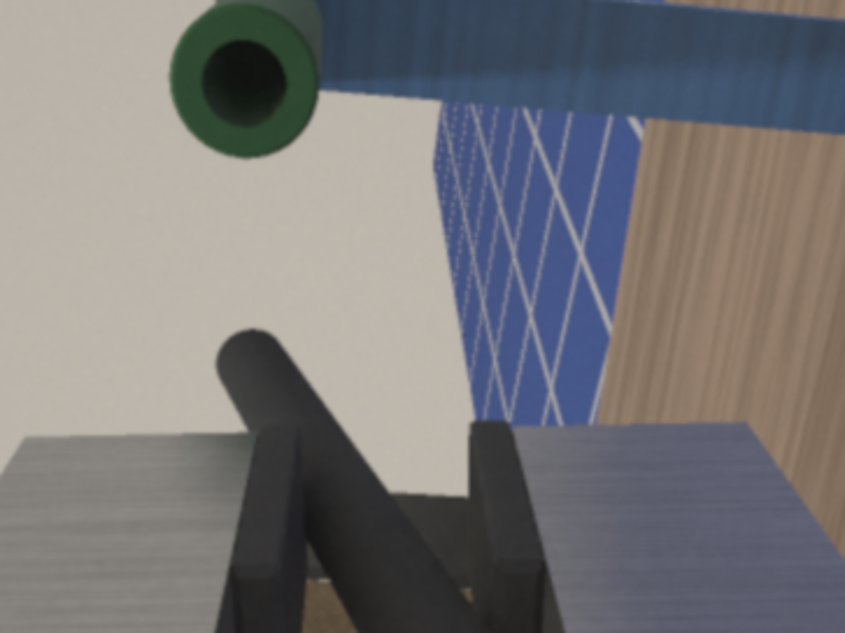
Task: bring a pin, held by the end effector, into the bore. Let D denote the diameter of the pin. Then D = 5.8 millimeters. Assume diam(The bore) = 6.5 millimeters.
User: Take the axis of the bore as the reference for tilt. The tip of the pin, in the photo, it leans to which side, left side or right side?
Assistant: left
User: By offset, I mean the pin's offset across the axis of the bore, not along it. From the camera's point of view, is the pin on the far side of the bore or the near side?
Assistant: The far side
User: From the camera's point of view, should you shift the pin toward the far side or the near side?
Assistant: The near side
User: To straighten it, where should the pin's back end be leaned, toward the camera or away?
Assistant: It should be leaned away from the camera.
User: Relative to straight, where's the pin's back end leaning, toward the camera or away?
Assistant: It's leaning toward the camera.
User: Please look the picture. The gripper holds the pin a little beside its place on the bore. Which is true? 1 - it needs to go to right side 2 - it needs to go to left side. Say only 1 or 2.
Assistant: 2
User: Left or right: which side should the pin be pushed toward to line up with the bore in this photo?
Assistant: left
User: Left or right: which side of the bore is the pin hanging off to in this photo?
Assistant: right
